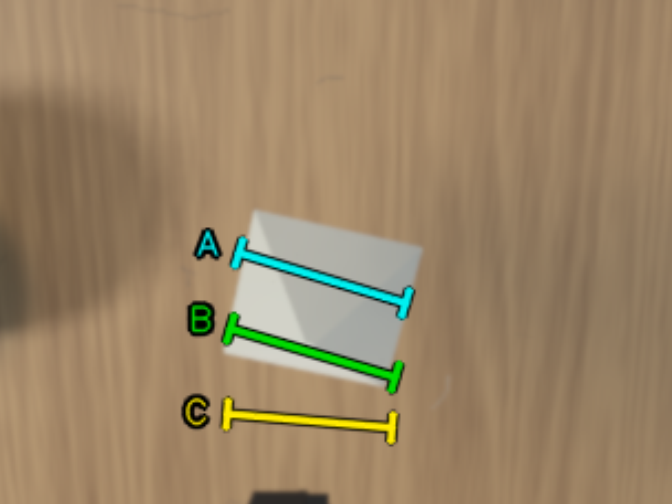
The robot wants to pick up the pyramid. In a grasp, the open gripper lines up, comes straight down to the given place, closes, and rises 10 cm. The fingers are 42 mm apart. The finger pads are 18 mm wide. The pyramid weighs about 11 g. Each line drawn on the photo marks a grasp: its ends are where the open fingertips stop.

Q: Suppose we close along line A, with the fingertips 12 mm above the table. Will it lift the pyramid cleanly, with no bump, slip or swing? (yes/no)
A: no
